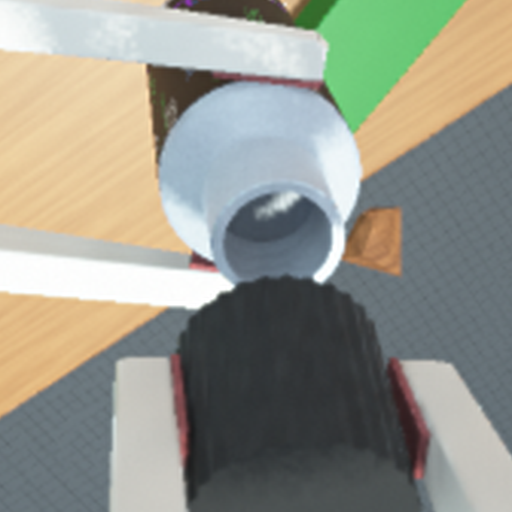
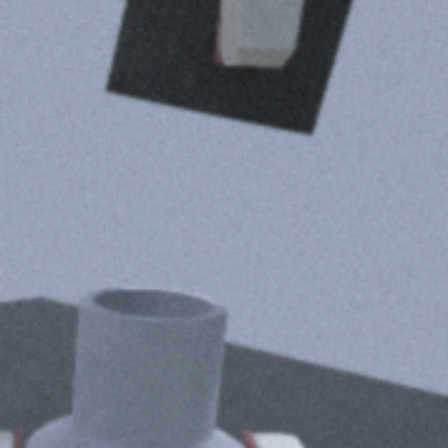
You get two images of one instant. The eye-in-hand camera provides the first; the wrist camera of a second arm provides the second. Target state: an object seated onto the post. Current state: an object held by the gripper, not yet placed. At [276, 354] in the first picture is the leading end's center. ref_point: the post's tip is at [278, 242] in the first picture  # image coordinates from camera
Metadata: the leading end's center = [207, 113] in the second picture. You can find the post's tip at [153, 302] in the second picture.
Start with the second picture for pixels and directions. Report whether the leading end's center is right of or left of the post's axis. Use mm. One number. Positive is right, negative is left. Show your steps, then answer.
Leading end at [207, 113], post at [153, 302]
Gap along the axis ≈ 25.7 mm
Pushed straight on, it lands at [187, 309]
Its miss has a component of 34.7 px right
Scale that way ≈ 7.46 px/mm
Offset = 34.7 / 7.46 = 4.7 mm
Answer: 4.7
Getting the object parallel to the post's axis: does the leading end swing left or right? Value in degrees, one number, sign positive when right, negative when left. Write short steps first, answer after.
Leading end at [207, 113]
10 mm back along its center line: [228, 31]
If it were straight, that would be at [215, 29]
The difference has a component of 13.6 px right
At about 8.28 px/mm, that's 13.6 / 8.28 = 1.6 mm
Its rear end leans asin(1.6 / 10) = 9° that way, so its leading end points left
Answer: 9
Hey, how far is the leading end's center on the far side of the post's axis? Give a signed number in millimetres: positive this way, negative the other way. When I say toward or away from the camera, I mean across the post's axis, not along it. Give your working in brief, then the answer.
The second picture: leading end at [207, 113], post at [153, 302]
The first picture: leading end at [276, 354], post at [278, 242]
Let g be the gap along the axis, d the offset away from the second picture's camera, and s the offset to the right in the second picture
s ≈ 4.7 mm
In the second picture it looks 24.4 mm out along the axis: 0.97 g + 0.23 d = 24.4
In the first picture it looks -4.4 mm across the axis (right is positive): 0.82 d - 0.57 s = -4.4
Solving: g = 25.7 mm, d = -2.1 mm
Answer: -2.1
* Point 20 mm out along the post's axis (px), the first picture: [297, 307]
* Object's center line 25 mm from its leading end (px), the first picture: [298, 497]
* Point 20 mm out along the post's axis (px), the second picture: [166, 155]
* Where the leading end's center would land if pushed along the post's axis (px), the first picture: [254, 265]
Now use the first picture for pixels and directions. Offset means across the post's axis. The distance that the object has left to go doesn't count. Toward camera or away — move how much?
2.7 mm toward the camera.
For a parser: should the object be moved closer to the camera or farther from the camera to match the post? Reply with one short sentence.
It should be moved closer to the camera.
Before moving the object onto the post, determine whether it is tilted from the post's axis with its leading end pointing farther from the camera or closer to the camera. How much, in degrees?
Closer, 9°
